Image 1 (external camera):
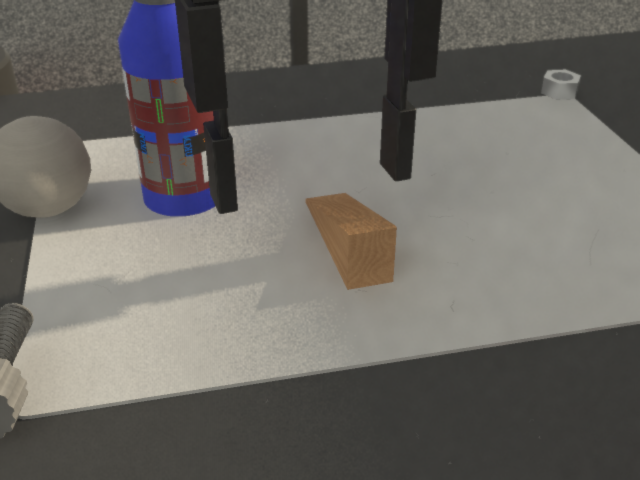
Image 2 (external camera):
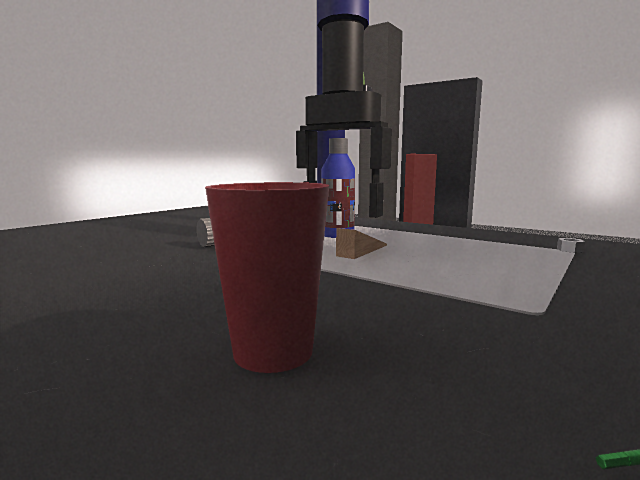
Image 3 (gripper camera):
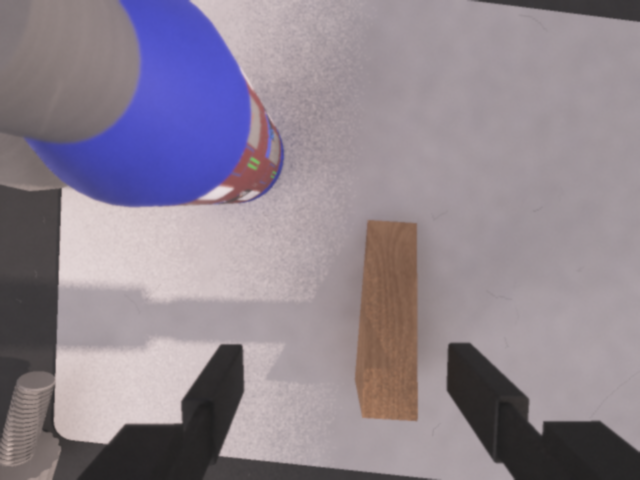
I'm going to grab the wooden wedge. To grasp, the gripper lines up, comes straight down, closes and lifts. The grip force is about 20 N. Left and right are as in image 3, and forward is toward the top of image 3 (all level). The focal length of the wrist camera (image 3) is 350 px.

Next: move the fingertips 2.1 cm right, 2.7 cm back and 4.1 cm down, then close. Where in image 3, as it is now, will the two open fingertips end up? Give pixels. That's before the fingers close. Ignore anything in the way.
[301, 380] and [456, 379]

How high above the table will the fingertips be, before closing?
0.7 cm

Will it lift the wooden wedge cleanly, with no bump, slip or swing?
Yes.
